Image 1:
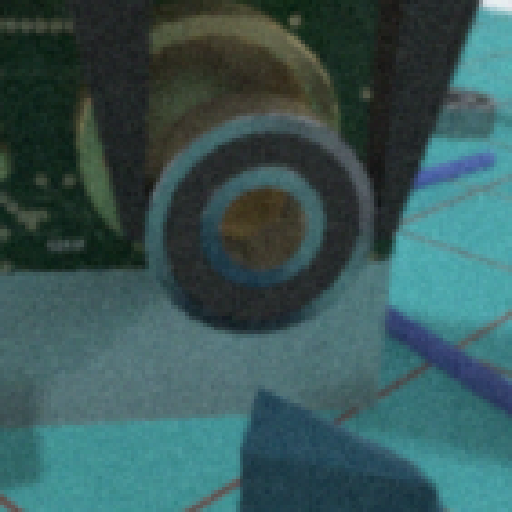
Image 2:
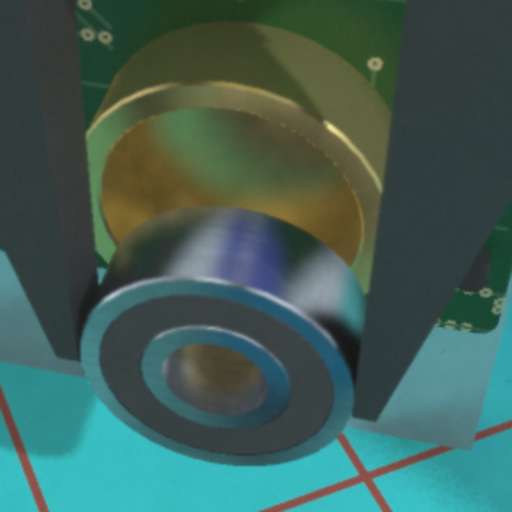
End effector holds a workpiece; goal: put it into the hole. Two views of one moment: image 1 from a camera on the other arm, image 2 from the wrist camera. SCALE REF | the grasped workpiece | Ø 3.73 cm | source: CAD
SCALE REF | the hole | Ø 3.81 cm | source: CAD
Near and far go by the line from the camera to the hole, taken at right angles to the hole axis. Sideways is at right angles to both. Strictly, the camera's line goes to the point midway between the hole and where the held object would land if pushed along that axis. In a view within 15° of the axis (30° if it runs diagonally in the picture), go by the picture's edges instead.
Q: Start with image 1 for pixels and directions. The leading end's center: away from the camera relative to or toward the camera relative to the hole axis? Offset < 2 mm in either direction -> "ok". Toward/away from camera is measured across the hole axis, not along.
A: away
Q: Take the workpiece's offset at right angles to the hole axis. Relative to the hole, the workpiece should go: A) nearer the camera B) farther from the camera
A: A
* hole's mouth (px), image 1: [213, 144]
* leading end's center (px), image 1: [244, 198]
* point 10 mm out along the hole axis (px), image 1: [223, 162]
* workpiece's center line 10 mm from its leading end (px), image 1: [258, 220]
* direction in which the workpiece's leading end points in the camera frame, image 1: [-0.21, -0.30, 0.93]
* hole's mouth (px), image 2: [227, 219]
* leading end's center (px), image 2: [235, 307]
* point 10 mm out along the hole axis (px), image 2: [210, 267]
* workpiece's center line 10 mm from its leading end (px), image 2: [220, 360]
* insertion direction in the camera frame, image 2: [0.24, -0.70, 0.67]
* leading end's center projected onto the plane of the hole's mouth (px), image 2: [252, 254]
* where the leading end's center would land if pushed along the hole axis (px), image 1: [232, 177]
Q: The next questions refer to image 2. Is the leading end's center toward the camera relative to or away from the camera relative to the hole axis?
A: away
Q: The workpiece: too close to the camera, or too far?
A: Too far
